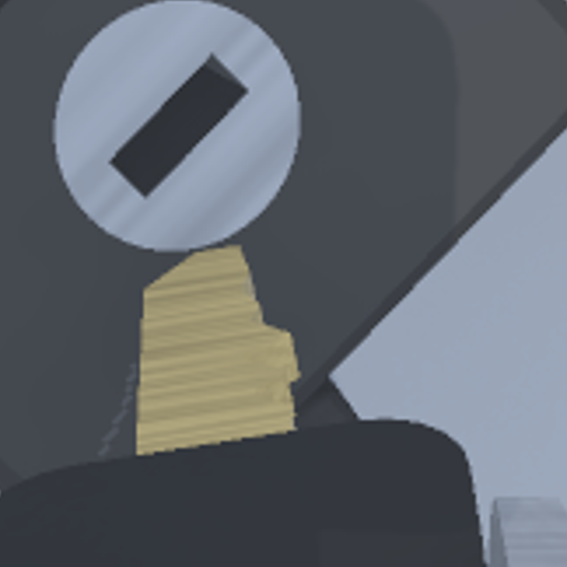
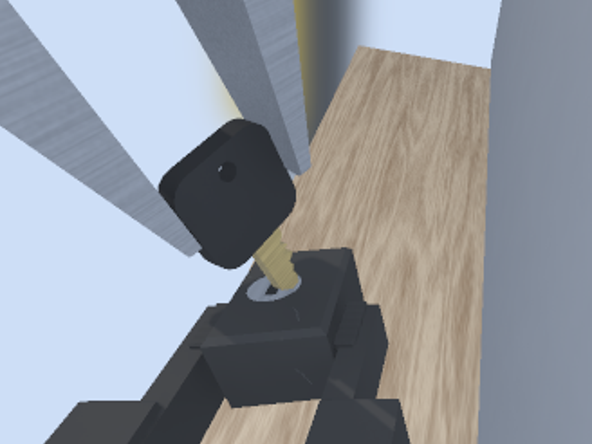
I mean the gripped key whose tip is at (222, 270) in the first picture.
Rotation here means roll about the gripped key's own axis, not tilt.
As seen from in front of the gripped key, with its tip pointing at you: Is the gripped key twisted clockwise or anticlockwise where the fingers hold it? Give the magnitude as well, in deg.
11.2° clockwise

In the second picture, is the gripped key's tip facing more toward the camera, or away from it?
Away

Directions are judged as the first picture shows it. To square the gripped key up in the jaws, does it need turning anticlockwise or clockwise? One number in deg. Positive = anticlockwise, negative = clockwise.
-11.2

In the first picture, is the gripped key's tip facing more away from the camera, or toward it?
Away

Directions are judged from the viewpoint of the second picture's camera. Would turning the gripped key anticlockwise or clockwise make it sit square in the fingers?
Clockwise
